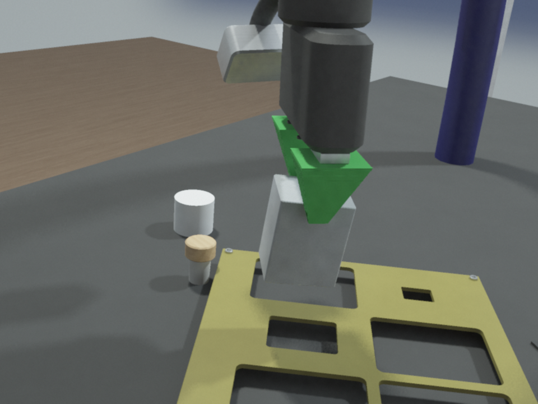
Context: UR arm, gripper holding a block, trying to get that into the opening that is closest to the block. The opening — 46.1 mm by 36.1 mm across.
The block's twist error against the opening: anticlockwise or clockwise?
The twist error is anticlockwise.
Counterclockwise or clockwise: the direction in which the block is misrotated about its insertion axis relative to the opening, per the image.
counterclockwise
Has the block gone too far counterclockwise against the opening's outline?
Yes
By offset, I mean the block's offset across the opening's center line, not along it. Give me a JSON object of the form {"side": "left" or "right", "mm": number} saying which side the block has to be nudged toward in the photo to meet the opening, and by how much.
{"side": "right", "mm": 9.4}
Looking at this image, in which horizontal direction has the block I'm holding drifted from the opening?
To the left.
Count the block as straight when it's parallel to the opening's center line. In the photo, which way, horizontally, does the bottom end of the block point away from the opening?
Left
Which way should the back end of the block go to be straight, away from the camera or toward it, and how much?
Away from the camera, 4 degrees.
